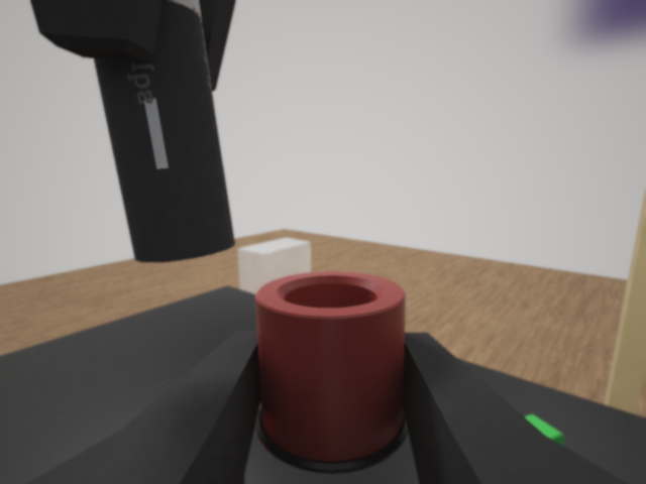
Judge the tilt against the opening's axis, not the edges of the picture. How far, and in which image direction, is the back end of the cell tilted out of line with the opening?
5° to the left
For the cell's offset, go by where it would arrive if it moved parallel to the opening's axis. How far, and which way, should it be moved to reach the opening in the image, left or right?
28.6 mm right
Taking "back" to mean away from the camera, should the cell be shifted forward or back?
back
